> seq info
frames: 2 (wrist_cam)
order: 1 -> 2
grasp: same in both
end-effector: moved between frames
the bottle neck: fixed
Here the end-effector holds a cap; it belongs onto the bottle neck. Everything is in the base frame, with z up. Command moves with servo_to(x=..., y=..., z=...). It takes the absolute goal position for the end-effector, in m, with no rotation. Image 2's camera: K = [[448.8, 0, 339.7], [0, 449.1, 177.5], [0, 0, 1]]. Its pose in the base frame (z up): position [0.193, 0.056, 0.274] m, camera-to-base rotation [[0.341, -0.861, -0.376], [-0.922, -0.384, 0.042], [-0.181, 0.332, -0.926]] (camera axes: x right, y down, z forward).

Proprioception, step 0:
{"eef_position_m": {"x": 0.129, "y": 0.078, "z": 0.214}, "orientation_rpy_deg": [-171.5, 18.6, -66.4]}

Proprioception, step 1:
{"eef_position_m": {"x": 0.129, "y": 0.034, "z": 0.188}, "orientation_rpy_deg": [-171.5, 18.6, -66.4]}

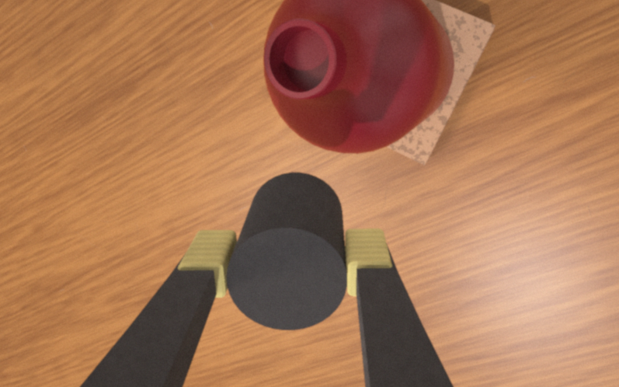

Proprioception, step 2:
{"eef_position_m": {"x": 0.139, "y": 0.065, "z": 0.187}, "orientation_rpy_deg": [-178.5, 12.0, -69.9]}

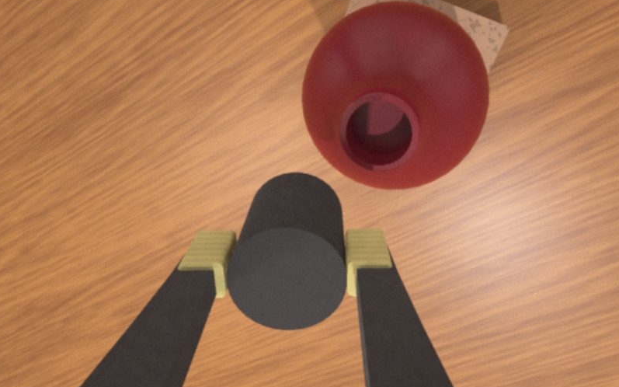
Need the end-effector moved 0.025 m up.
servo_to(x=0.139, y=0.065, z=0.212)
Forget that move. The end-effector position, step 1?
{"x": 0.129, "y": 0.034, "z": 0.188}
